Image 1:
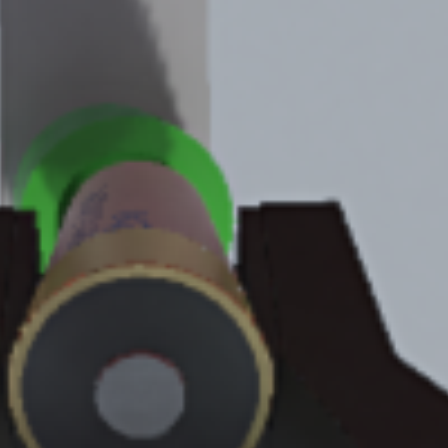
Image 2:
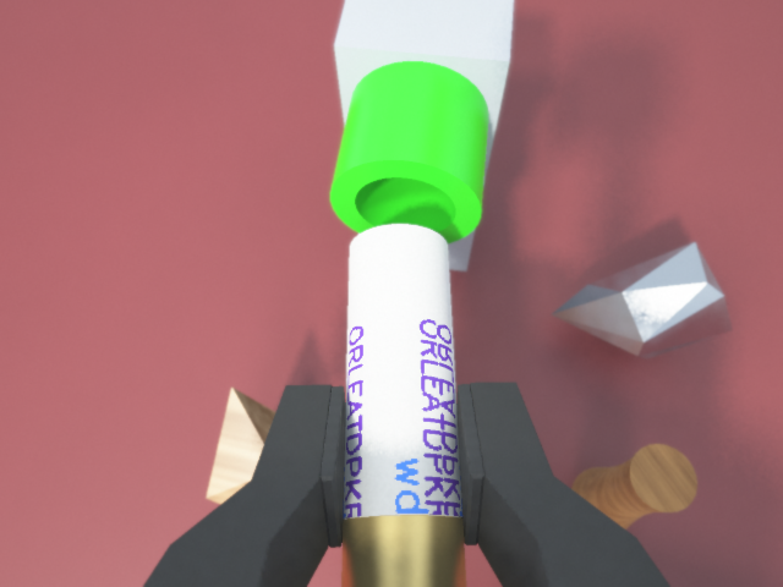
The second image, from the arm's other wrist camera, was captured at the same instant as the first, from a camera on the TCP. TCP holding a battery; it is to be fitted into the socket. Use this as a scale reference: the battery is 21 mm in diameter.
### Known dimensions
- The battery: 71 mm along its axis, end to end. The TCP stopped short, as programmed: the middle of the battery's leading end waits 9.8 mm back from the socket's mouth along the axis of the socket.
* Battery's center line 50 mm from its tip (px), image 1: [139, 325]
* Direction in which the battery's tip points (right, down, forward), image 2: [-0.01, -0.91, 0.42]
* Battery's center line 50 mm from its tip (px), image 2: [402, 493]

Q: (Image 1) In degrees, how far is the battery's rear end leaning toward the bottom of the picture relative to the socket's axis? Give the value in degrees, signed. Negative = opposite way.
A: -1

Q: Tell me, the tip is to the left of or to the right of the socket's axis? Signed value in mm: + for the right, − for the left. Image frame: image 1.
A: +0.1

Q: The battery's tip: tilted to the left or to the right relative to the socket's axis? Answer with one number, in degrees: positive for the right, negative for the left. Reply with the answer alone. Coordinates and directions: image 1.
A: +8

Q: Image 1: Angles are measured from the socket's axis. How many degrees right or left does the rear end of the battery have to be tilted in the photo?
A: 8° right.
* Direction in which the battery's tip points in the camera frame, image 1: [0.00, 0.00, 1.00]
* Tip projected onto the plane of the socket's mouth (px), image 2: [404, 210]
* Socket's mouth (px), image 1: [128, 224]
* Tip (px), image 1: [138, 232]

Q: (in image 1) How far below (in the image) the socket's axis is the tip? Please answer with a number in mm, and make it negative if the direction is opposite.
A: -0.6
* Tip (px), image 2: [398, 248]
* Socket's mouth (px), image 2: [405, 208]
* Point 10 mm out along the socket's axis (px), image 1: [137, 237]
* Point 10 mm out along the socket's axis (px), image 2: [399, 247]
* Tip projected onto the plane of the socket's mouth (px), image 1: [128, 220]
